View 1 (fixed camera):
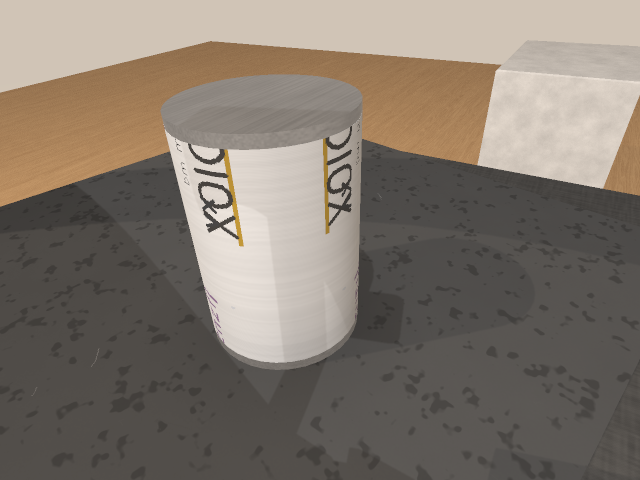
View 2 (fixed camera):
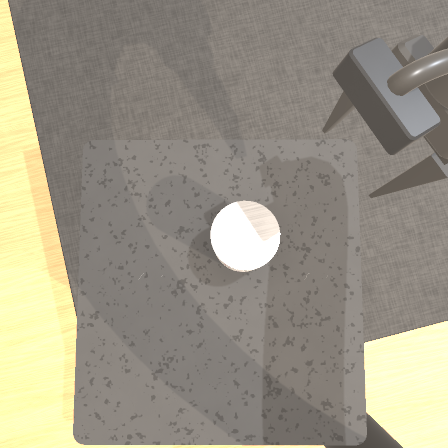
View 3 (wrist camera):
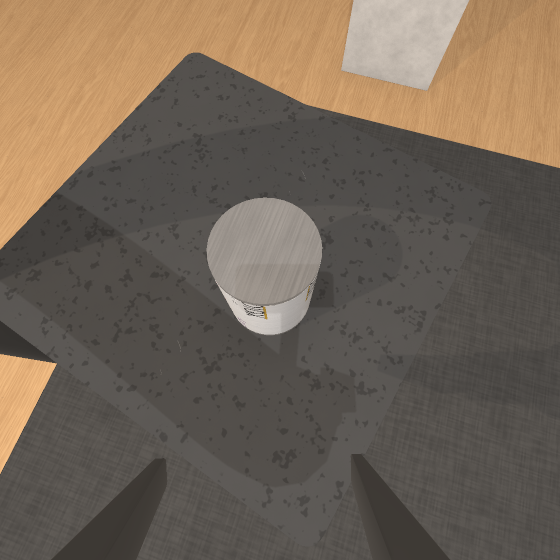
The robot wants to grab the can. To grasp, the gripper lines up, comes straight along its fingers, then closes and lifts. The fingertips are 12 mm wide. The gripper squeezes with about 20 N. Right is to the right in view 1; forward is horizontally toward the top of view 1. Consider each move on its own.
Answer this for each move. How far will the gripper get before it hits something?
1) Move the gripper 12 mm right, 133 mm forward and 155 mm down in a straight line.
About 135 mm
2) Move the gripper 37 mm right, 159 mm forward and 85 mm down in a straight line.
About 118 mm
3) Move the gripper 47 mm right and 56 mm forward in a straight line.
All the way
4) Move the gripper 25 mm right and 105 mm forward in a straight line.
All the way
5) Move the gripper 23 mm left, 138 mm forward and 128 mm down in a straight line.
About 112 mm
